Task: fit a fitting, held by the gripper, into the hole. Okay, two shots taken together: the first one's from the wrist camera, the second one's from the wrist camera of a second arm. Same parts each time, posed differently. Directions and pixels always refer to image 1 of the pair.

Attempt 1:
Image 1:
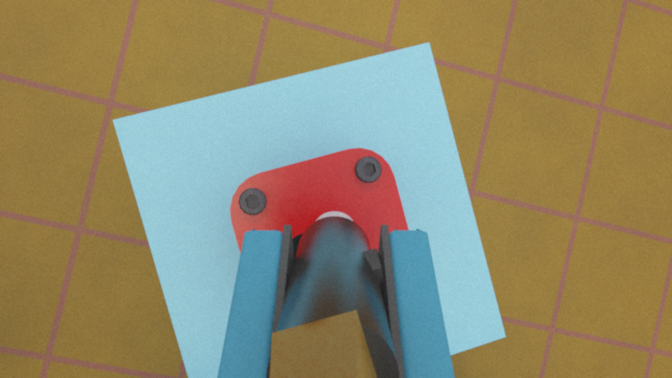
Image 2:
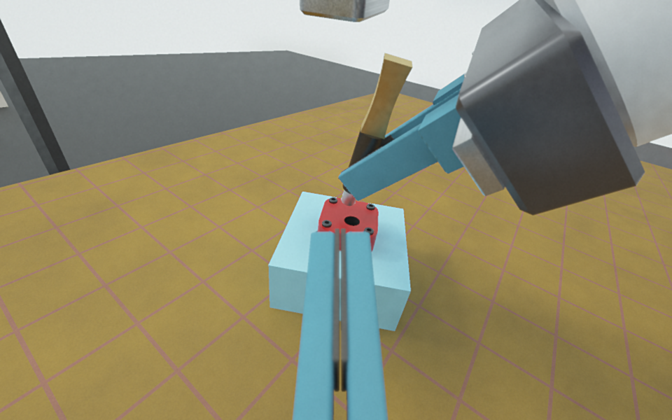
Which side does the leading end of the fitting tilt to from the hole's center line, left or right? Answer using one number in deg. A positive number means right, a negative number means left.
+7

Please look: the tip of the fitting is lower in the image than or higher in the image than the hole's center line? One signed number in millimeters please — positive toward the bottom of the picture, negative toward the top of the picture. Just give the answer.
-6

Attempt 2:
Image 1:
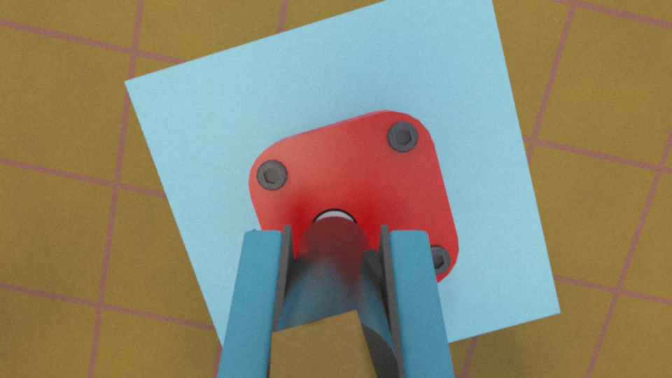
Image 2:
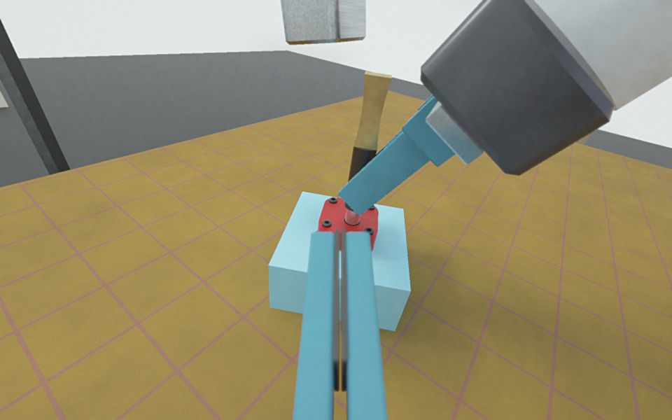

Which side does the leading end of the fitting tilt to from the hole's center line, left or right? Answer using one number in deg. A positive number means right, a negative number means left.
0

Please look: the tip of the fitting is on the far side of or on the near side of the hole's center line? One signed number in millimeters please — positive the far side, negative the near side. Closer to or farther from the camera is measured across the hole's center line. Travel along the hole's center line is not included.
0
